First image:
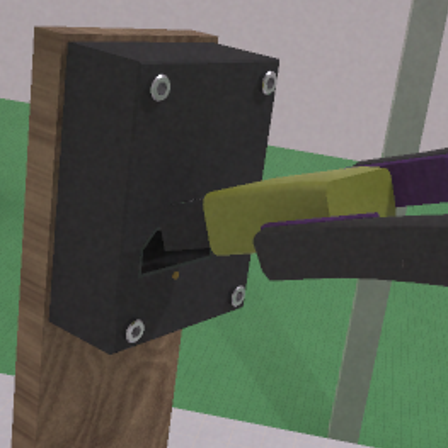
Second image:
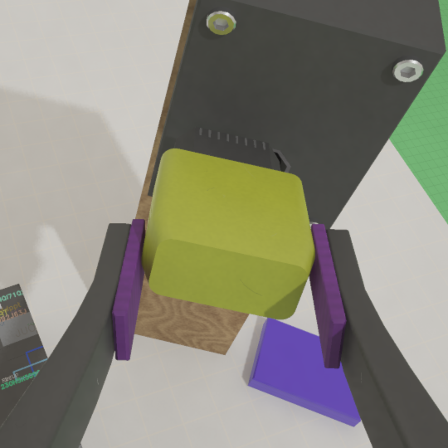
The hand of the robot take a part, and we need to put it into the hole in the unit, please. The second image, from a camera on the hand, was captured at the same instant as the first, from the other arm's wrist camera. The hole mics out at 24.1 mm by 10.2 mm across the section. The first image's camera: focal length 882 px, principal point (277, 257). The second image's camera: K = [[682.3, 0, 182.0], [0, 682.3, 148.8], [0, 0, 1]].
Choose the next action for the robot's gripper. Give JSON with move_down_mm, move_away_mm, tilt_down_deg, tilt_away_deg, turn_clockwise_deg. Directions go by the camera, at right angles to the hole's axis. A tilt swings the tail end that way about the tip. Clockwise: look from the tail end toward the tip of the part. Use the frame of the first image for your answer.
{"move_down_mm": 6.9, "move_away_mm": 7.7, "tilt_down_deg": 20, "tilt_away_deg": 8, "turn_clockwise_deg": 1}
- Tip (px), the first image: (195, 220)
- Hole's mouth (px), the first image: (178, 245)
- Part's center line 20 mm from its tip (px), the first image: (263, 213)
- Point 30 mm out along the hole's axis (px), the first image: (275, 286)
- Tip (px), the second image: (226, 153)
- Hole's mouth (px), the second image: (237, 157)
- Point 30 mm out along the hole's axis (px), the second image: (223, 262)
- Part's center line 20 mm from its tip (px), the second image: (227, 200)
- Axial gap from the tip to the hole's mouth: 8 mm
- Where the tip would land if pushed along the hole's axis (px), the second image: (230, 127)
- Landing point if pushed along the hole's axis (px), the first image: (170, 210)
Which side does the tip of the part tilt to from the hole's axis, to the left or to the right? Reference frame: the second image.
Left
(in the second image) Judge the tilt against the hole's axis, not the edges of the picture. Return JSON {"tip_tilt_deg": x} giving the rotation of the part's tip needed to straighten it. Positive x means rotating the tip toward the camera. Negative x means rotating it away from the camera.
{"tip_tilt_deg": 21}
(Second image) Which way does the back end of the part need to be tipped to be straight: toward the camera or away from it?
The back end needs to be tipped away from the camera.
